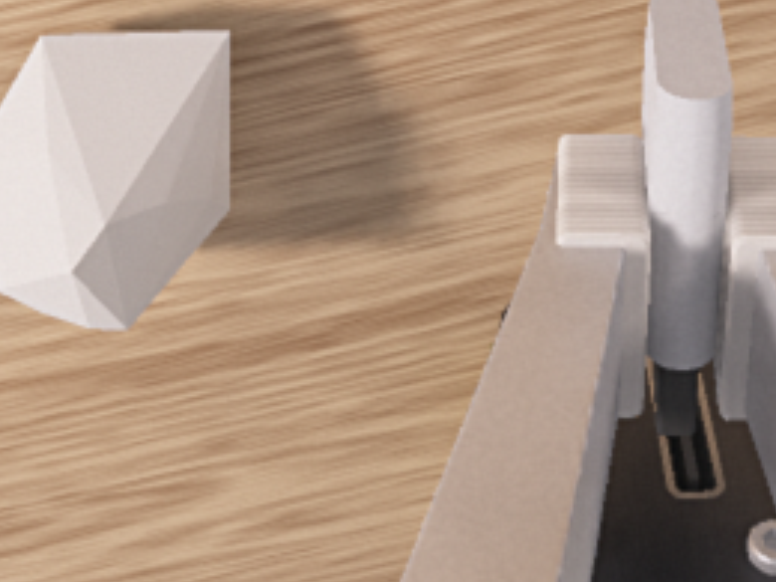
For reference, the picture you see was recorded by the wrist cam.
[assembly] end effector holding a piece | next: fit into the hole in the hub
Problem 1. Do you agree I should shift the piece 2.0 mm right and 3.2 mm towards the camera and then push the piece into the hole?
Not yet. That move goes the wrong way. Roll the piece 5° counterclockwise, as seen from its tail end. Shift the piece 2.0 mm right and 3.2 mm away from the camera. Then push it straight in.
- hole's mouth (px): [682, 417]
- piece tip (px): [670, 365]
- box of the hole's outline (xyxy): [650, 349, 718, 493]
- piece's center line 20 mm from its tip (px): [677, 242]
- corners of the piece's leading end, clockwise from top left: [647, 302], [682, 302], [695, 437], [656, 437]
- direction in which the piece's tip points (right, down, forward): [-0.01, 0.90, 0.44]
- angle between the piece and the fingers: 90°
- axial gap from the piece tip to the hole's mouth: 12.1 mm
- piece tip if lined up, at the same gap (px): [686, 349]
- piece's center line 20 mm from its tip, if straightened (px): [675, 244]
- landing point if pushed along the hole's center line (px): [667, 433]
